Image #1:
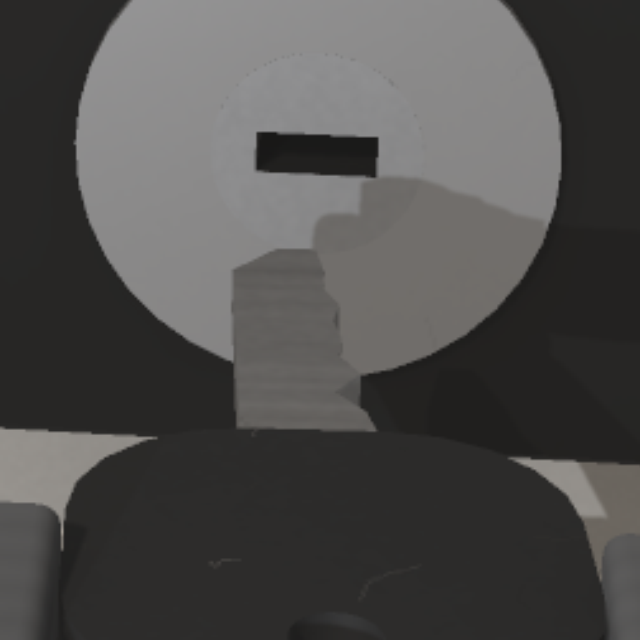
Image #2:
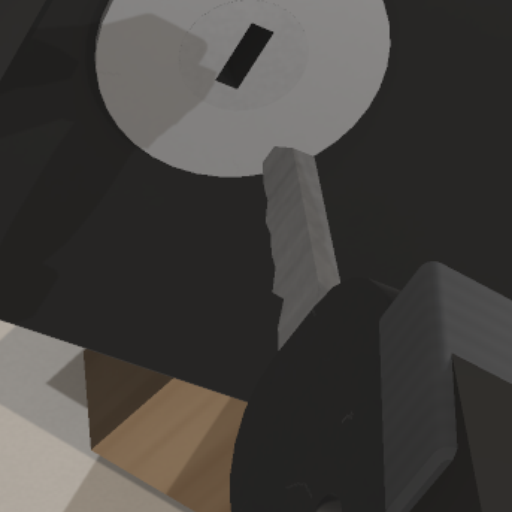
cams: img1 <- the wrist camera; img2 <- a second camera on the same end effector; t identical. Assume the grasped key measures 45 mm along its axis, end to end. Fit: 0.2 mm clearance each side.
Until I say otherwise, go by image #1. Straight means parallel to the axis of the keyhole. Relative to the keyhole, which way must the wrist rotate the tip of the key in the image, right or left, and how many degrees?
Right, 4 degrees
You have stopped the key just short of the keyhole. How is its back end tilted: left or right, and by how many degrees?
Right, 4°
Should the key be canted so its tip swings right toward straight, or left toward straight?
Right
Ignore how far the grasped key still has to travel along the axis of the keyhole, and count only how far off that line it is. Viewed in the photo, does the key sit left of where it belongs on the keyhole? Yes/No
Yes
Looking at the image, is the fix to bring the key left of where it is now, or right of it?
The fix is to bring it right.
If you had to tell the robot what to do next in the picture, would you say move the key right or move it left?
I'd say move it right.
